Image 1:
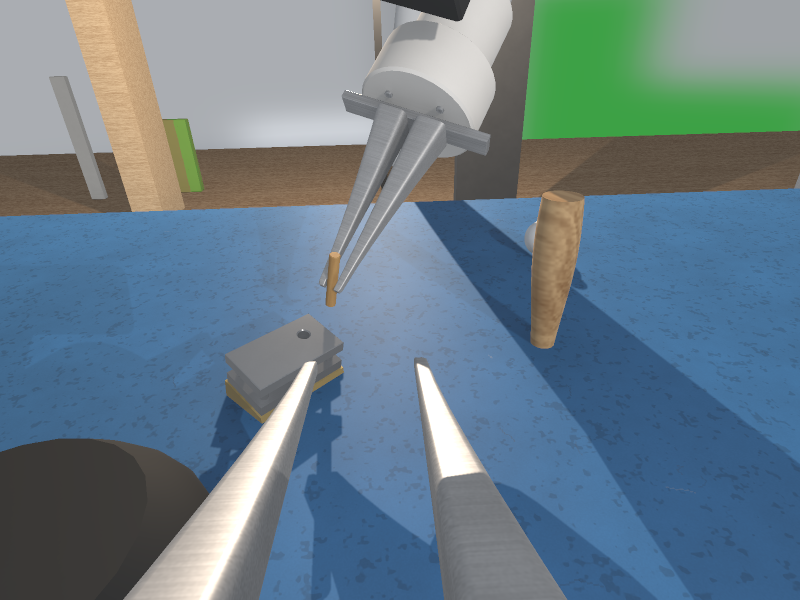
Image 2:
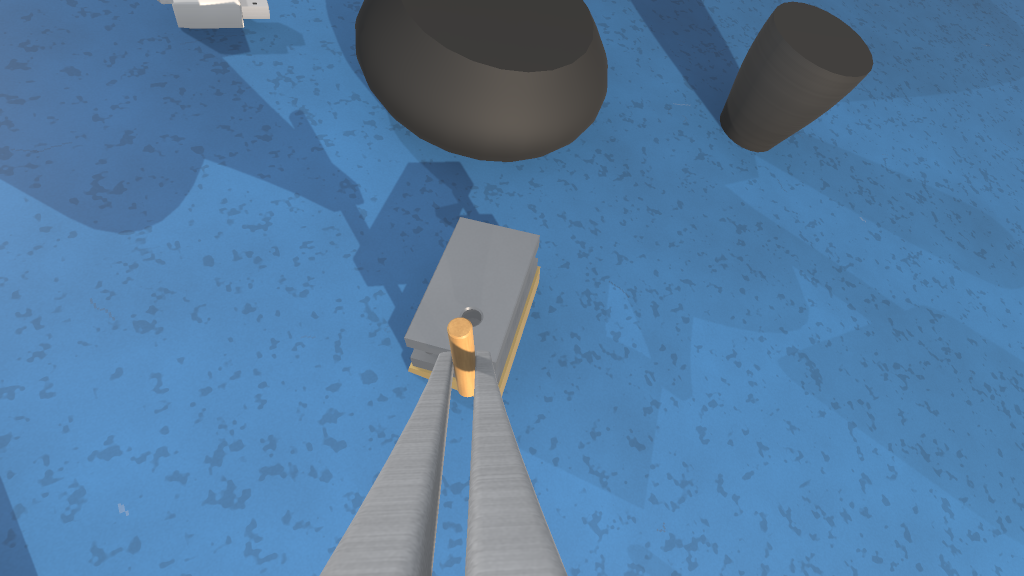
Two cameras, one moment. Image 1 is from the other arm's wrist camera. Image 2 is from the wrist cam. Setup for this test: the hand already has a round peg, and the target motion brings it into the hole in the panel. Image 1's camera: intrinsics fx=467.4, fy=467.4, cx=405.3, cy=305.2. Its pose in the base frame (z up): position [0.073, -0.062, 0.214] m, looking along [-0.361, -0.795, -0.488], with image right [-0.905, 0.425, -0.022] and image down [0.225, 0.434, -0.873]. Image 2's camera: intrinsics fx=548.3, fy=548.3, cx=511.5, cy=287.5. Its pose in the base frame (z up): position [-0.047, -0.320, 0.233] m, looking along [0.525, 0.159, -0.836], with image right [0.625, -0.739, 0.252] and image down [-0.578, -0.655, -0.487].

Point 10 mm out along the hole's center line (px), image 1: [304, 320]
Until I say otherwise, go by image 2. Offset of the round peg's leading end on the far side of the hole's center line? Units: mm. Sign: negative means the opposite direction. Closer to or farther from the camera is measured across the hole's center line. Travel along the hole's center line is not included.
-27
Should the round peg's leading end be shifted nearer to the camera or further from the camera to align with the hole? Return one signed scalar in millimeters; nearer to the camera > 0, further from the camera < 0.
-27
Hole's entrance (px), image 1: [303, 334]
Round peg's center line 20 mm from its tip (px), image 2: [463, 356]
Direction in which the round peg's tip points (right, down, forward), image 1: [-0.17, 0.77, 0.62]
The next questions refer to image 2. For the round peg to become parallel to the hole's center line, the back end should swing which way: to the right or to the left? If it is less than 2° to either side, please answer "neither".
neither
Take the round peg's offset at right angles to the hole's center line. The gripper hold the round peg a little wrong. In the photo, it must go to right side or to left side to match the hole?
Right side
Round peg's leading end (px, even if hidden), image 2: [467, 388]
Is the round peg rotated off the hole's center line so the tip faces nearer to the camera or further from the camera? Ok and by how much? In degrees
0°
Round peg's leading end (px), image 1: [330, 304]
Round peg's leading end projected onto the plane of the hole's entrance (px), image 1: [330, 309]
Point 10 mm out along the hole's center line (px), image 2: [469, 300]
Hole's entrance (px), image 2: [471, 316]
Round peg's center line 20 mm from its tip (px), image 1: [332, 277]
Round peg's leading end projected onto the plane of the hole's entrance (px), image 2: [468, 393]
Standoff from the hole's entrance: 4 mm
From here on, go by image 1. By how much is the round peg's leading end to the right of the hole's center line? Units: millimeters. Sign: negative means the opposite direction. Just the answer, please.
14
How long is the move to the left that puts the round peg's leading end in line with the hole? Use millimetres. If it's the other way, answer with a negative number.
14
